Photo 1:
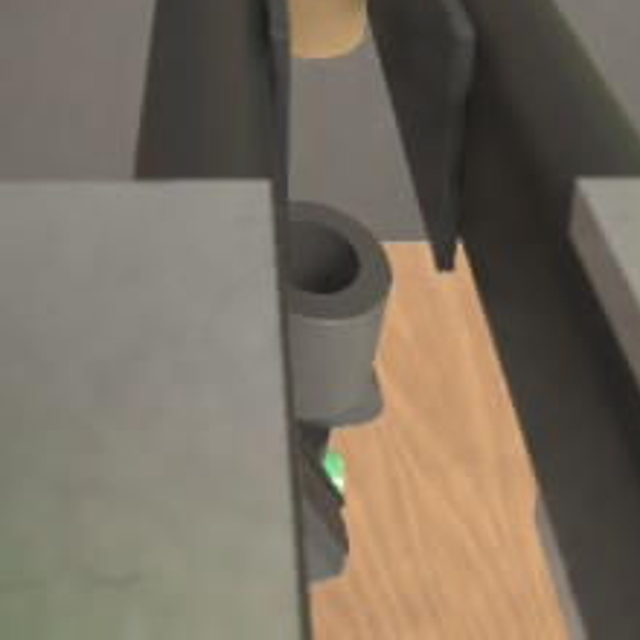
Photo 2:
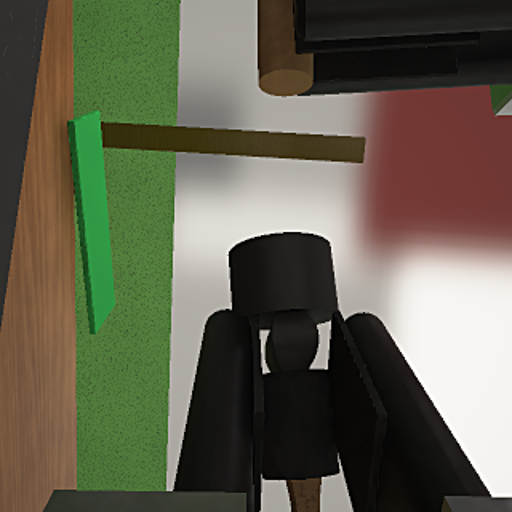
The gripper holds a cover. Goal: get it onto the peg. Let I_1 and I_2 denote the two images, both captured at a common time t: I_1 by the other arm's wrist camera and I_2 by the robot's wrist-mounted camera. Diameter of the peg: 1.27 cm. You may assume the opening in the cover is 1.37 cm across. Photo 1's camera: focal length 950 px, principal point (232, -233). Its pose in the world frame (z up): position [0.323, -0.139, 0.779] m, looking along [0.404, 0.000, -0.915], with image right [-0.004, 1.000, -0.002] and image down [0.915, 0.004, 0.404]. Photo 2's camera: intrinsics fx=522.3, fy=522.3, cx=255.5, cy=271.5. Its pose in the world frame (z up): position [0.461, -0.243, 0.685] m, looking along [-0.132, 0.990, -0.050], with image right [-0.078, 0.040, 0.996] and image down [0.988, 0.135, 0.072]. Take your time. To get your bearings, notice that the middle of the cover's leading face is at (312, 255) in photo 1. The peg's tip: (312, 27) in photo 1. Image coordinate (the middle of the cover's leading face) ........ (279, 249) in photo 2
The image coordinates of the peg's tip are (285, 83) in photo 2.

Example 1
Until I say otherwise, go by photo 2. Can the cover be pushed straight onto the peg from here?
Not yet. Swing the cover's back end 4.5° to the left and 8.1° away from the viewer, pivoting on its leading end. Shift the cover 2.0 mm to the right and 1.2 mm toward the viewer. Then guide it straight on.
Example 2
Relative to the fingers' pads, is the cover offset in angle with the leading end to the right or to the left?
left
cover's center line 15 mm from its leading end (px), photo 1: (294, 341)
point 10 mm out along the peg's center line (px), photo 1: (310, 93)
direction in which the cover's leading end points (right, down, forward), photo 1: [0.15, -0.96, -0.25]
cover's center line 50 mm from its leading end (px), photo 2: (302, 489)
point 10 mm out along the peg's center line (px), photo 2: (286, 124)
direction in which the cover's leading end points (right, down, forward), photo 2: [-0.08, -0.96, 0.28]
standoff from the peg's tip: 38.9 mm
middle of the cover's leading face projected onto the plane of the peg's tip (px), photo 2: (276, 86)
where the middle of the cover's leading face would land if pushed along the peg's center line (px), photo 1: (321, 18)
